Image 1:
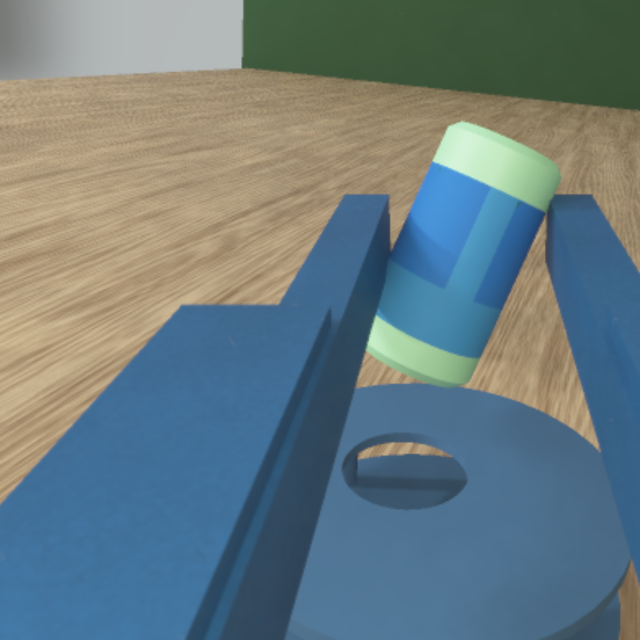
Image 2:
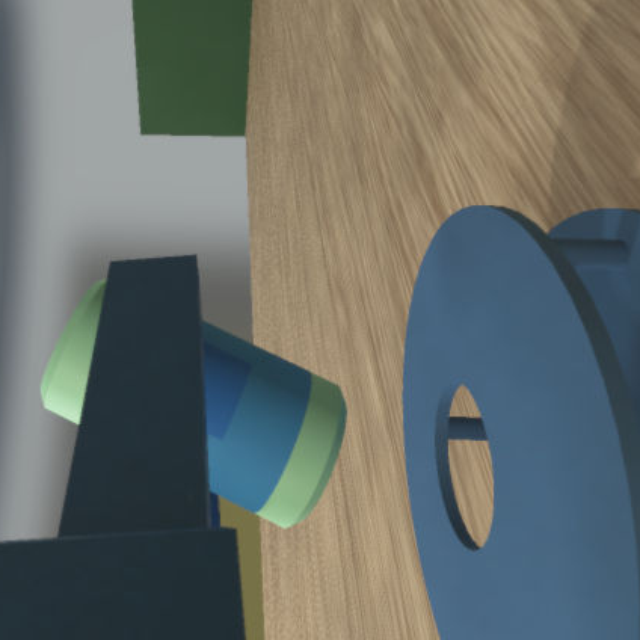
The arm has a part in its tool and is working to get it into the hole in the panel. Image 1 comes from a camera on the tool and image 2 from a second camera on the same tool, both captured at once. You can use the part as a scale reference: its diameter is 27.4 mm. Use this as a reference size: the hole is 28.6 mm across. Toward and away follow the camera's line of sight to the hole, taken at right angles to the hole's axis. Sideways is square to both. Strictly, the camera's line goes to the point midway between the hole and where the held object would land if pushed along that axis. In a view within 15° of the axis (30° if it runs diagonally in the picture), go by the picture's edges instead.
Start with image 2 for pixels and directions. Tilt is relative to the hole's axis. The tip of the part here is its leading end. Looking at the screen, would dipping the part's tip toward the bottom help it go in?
No

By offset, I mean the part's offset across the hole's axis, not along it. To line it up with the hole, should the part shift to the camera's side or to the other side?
the camera's side

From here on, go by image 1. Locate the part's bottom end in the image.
(409, 361)

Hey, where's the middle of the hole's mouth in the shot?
(406, 467)

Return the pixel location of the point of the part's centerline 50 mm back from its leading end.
(504, 153)

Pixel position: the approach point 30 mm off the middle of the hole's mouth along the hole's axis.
(415, 344)

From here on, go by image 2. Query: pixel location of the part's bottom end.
(319, 458)

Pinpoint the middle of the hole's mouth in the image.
(460, 462)

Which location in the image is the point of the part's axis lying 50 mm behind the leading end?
(81, 341)

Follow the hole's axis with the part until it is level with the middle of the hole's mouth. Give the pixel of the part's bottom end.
(458, 464)

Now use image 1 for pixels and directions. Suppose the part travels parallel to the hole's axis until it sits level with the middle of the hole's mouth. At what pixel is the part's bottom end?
(401, 466)

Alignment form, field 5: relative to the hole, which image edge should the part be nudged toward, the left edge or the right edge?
Right edge

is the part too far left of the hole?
yes
